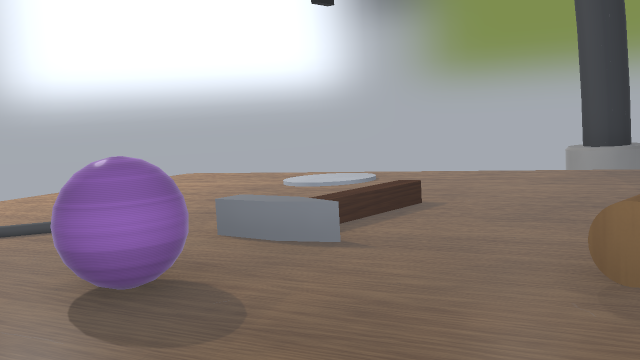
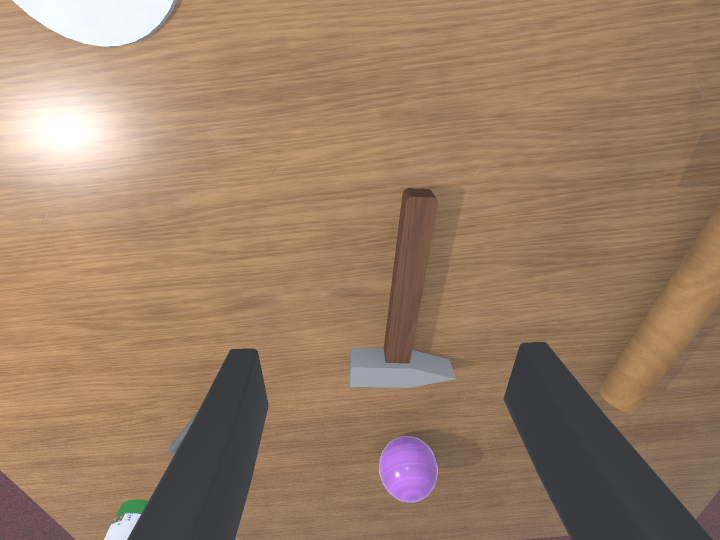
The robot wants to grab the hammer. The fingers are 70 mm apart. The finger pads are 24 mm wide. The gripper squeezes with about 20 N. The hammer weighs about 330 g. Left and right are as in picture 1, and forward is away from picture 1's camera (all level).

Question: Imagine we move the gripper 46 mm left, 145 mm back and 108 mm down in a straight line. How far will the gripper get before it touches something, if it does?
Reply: All the way
